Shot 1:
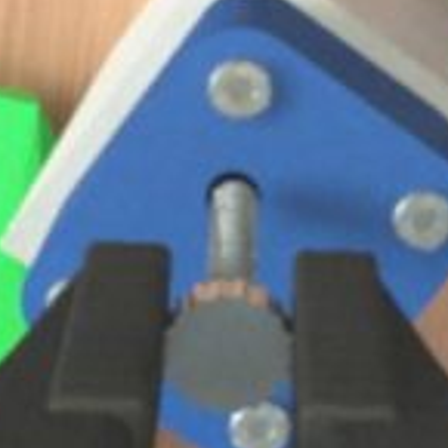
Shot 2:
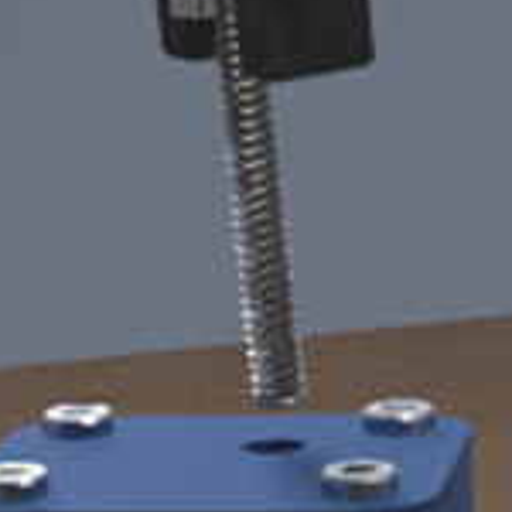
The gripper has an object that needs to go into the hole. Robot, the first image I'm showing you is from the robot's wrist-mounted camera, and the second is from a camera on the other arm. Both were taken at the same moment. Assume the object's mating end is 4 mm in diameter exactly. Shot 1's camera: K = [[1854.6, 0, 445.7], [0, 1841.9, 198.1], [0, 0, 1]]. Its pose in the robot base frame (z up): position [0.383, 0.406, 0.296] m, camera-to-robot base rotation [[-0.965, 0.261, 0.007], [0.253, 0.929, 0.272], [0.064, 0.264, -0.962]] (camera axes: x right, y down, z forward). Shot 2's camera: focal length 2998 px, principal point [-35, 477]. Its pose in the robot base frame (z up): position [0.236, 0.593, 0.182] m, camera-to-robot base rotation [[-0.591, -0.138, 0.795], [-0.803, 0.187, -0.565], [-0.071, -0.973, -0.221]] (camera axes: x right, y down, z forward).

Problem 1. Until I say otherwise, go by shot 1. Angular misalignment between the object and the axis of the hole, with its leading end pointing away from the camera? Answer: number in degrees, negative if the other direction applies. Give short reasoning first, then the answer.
Leading end at [234, 200]
30 mm back along its center line: [228, 338]
If it were straight, that would be at [216, 308]
The difference has a component of 28.3 px further from the camera
At about 12.83 px/mm, that's 28.3 / 12.83 = 2.2 mm
Its back end leans asin(2.2 / 30) = 4° that way, so its leading end points nearer to the camera
=> -4
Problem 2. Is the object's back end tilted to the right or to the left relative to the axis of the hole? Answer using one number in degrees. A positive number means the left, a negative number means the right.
-2
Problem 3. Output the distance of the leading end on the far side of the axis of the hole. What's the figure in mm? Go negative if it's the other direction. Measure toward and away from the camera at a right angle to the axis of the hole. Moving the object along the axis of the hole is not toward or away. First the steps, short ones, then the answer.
Shot 1: leading end at [234, 200], hole at [233, 197]
Shot 2: leading end at [280, 401], hole at [273, 446]
Let g be the gap along the axis, d the offset away from shot 1's camera, and s the offset to the right in shot 1
s ≈ 0.2 mm
In shot 1 it looks 0.2 mm out along the axis: 0.27 g + 0.96 d = 0.2
In shot 2 it looks 3.3 mm out along the axis: 0.98 g - 0.06 d - 0.21 s = 3.3
Solving: g = 3.4 mm, d = -0.7 mm
=> -0.7
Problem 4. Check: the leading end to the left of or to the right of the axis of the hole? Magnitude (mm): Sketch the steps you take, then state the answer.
Leading end at [234, 200], hole at [233, 197]
Gap along the axis ≈ 3.4 mm
Pushed straight in, it lands at [236, 190]
Its miss has a component of 1.9 px to the right
Scale that way ≈ 11.12 px/mm
Offset = 1.9 / 11.12 = 0.2 mm
=> 0.2 mm right
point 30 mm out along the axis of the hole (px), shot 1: [214, 302]
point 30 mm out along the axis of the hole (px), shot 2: [253, 47]
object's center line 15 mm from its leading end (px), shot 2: [259, 206]
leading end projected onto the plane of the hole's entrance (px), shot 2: [283, 445]
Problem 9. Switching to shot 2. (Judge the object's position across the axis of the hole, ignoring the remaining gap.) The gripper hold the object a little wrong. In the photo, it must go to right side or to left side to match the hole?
Left side
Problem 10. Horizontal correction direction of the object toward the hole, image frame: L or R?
L
